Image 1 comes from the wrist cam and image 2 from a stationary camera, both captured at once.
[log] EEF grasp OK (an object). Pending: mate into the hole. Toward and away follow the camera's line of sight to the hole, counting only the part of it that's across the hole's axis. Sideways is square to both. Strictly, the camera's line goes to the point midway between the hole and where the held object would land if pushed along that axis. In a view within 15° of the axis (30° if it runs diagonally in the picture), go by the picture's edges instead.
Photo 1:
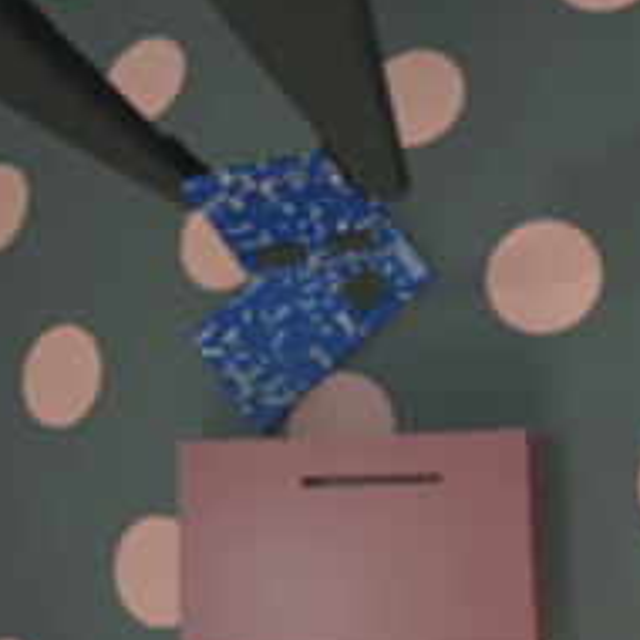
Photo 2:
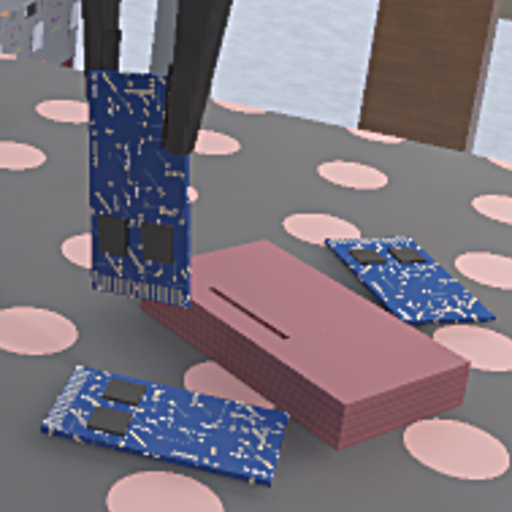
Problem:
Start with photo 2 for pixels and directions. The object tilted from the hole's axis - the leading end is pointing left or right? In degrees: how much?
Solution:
Right, 8 degrees
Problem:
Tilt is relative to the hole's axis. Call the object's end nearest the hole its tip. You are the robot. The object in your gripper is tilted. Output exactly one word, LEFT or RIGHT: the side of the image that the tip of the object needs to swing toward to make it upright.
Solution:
LEFT
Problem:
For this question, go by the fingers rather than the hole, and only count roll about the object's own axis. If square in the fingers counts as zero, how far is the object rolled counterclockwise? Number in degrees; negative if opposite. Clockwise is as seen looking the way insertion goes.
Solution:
13
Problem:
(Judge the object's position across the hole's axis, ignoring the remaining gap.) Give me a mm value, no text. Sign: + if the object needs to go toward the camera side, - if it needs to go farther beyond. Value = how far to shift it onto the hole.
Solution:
-31.7
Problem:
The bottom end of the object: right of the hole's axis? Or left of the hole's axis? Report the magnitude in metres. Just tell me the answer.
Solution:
Left, 0.0272 m
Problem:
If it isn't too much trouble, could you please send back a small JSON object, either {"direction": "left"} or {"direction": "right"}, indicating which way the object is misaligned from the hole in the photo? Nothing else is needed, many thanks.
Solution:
{"direction": "left"}
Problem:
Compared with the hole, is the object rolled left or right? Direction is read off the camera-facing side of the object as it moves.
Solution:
Right
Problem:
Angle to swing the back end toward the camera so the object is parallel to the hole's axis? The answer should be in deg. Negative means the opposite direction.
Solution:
12
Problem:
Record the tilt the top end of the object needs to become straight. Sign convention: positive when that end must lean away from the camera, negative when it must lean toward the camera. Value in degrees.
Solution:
-12°
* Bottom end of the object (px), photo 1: (323,263)
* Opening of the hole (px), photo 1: (369,480)
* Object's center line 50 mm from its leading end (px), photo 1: (282,173)
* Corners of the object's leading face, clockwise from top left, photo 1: (250,274), (396,245), (397,252), (251,281)
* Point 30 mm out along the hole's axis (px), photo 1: (311,463)
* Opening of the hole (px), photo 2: (247,312)
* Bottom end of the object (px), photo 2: (140,297)
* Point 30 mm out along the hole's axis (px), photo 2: (263,208)
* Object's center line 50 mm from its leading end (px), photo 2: (136,90)
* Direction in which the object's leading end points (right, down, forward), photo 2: [0.02, 1.00, 0.08]
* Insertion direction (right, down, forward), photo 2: [-0.11, 0.95, 0.29]
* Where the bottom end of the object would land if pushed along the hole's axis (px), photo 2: (132,355)
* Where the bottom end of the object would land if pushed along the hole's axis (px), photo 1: (350,285)
